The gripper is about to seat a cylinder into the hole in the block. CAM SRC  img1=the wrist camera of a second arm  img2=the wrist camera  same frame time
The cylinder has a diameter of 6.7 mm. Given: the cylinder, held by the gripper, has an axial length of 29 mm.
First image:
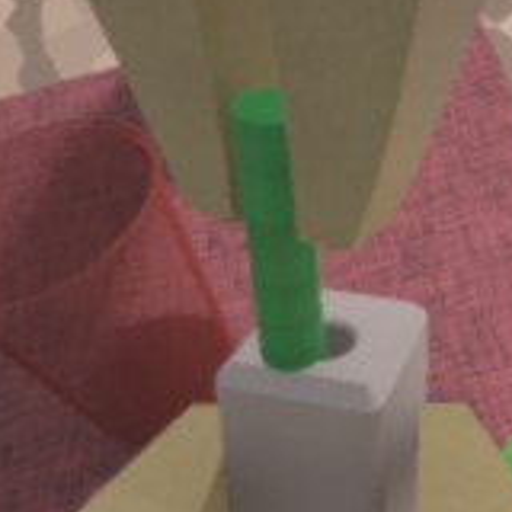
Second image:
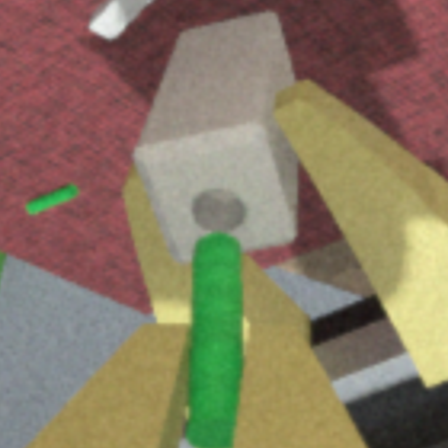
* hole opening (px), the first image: (321, 338)
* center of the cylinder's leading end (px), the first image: (292, 348)
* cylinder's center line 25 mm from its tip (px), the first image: (274, 142)
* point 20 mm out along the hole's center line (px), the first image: (314, 169)
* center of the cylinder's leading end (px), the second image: (217, 250)
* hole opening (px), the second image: (218, 214)
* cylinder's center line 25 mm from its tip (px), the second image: (216, 406)
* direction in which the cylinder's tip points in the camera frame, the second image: [-0.08, -0.57, 0.82]
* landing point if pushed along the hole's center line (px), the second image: (218, 243)
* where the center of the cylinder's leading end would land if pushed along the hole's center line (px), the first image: (293, 361)
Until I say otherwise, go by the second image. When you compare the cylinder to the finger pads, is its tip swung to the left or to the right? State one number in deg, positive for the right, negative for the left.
-5
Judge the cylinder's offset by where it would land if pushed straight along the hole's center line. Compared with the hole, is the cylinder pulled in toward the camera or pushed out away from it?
Pushed out
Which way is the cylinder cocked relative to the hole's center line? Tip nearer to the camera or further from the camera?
nearer
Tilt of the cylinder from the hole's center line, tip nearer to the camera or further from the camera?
nearer
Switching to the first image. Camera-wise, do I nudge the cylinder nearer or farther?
farther
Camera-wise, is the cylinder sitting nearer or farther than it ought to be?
nearer
